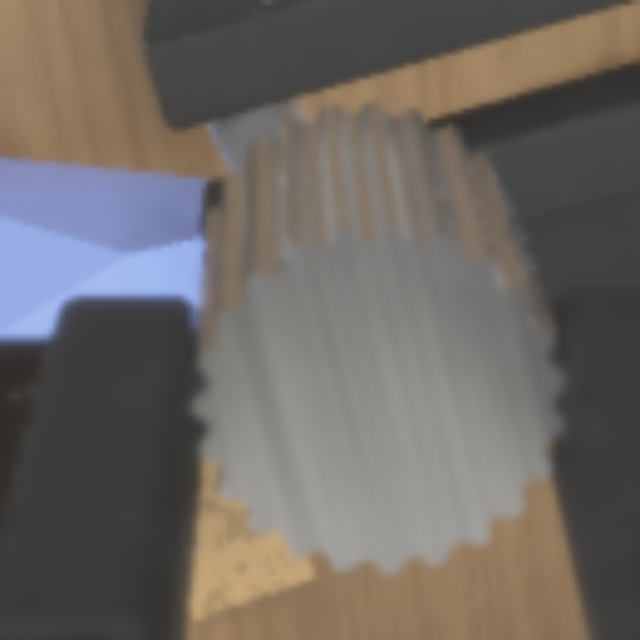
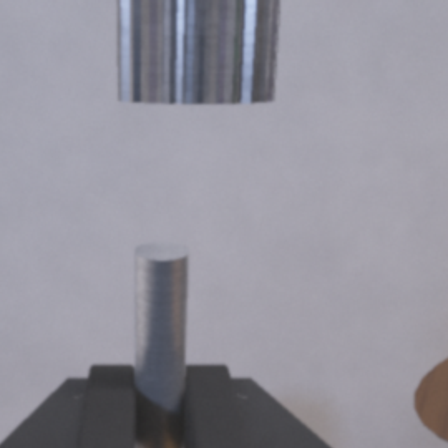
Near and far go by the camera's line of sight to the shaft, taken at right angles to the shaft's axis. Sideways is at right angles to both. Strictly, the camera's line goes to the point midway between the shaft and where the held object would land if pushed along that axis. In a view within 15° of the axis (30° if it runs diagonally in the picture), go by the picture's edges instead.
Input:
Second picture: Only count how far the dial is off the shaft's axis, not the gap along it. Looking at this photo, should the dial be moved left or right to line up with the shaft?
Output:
It should be moved left.

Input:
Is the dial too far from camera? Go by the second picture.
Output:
No

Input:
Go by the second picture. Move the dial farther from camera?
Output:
Yes

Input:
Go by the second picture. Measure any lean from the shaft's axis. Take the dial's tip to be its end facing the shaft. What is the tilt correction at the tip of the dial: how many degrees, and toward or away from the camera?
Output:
8° away from the camera

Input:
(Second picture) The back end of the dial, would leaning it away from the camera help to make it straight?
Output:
No

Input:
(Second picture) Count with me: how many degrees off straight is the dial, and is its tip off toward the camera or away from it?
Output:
8 degrees, toward the camera.
